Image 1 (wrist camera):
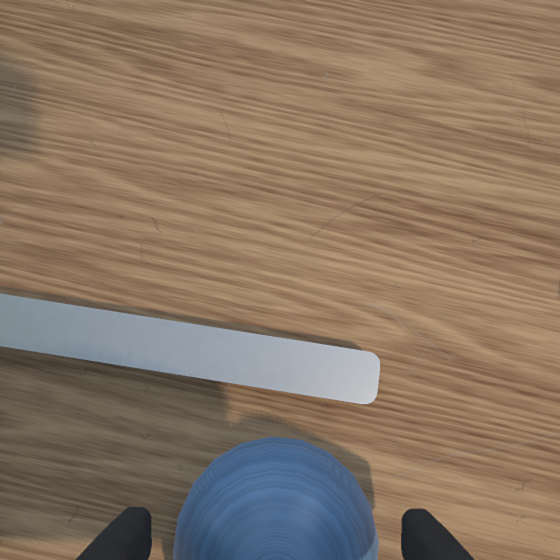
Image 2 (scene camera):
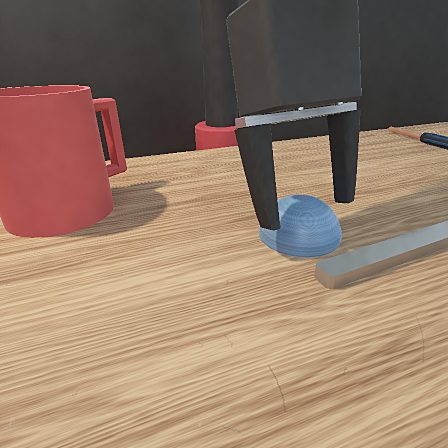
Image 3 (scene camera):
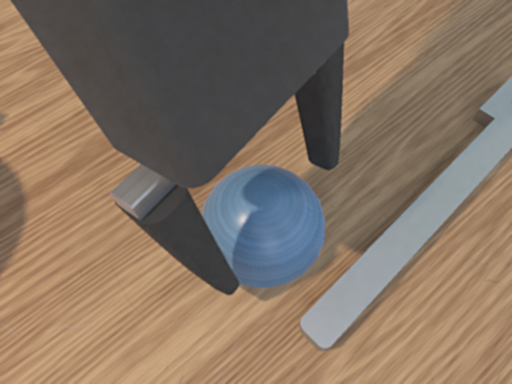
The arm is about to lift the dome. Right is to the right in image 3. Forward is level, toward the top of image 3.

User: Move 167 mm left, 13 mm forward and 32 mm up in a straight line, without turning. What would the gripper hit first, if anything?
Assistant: The mug
